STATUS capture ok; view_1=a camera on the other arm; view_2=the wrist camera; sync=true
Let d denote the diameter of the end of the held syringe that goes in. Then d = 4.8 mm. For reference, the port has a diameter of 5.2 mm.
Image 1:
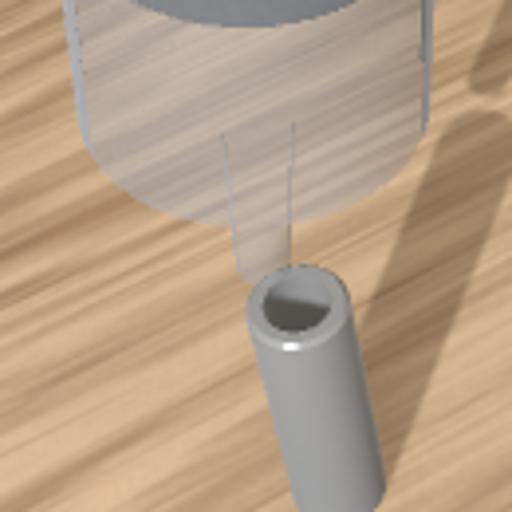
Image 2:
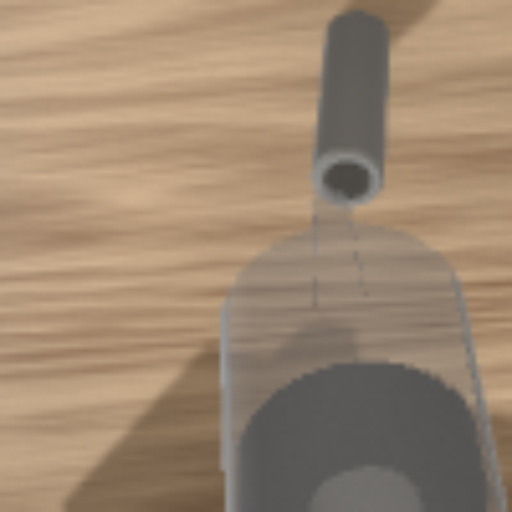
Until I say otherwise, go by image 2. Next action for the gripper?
Swing the held syringe's rear end 7 deg left, pivoting on its tip. Move the held syringe 1.7 mm right and 0.7 mm away from the camera. Then push it straight in.
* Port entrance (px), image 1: (297, 303)
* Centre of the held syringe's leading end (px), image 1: (263, 265)
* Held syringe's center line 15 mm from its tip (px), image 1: (257, 122)
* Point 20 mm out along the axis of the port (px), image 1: (257, 130)
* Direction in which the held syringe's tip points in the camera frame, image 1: [-0.10, 0.69, 0.71]
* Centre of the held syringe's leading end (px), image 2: (329, 202)
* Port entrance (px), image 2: (347, 180)
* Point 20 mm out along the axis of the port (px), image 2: (337, 314)
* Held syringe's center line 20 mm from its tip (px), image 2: (345, 339)
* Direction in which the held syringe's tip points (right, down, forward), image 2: [-0.12, -0.45, 0.89]
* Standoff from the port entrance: 4.7 mm
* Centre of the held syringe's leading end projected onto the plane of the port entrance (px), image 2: (331, 173)
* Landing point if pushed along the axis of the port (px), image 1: (272, 303)
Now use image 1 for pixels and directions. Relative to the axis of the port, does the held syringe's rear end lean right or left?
Right
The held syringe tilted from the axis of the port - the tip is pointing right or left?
Left
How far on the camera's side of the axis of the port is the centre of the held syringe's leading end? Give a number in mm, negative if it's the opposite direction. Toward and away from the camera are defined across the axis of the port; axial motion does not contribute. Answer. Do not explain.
-0.6
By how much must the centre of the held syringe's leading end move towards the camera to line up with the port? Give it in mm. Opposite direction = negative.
0.6
